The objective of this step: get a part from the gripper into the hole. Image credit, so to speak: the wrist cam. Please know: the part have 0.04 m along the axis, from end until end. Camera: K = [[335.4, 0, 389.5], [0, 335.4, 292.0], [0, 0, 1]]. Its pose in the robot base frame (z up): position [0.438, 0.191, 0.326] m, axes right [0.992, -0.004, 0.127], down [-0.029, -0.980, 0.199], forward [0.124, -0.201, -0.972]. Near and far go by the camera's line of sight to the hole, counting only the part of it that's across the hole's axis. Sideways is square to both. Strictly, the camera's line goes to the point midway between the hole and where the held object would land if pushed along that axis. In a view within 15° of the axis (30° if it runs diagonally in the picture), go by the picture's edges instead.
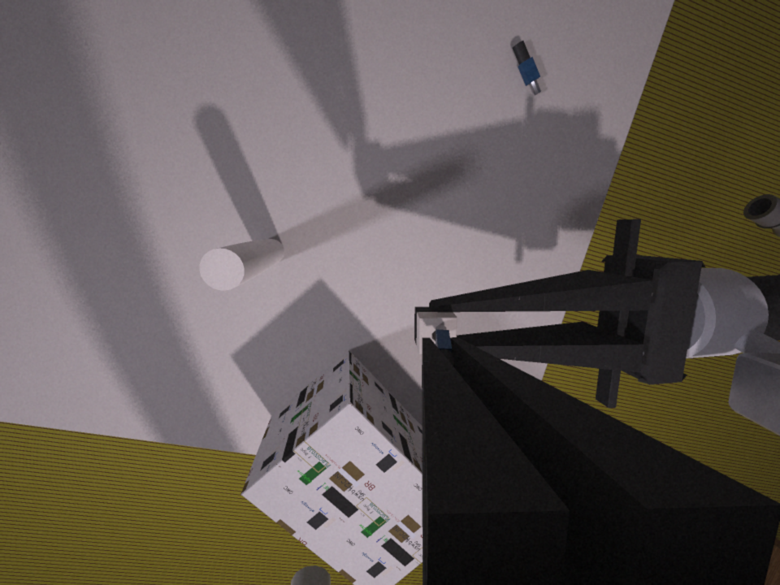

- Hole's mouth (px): [437, 335]
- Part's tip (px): [440, 329]
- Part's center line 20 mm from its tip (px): [443, 351]
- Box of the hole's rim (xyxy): [431, 330, 443, 341]
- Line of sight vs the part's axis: 29°
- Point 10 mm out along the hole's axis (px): [441, 342]
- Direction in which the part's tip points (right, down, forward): [0.09, -0.38, 0.92]
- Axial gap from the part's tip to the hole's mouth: 1.2 mm
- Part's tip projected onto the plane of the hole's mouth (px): [440, 328]
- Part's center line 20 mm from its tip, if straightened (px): [448, 342]
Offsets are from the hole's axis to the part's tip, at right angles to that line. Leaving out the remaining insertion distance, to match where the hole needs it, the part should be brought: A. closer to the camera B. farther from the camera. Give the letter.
B
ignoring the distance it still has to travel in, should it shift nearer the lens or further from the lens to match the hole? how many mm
further from the lens, 2.8 mm
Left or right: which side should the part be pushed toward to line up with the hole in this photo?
left
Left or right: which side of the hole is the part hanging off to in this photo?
right
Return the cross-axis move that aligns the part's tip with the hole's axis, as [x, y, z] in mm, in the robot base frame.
[-1.2, -3.8, -0.1]
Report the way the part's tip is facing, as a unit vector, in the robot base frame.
[0.21, 0.19, -0.96]
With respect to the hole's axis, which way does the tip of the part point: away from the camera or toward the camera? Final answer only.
Toward
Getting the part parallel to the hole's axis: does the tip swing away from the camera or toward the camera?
Away
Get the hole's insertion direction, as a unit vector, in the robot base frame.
[0.10, -0.01, -0.99]
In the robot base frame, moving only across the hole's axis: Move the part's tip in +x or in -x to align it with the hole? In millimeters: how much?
-x, 1.2 mm
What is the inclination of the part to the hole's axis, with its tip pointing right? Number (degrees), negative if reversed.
11
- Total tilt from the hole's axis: 13°
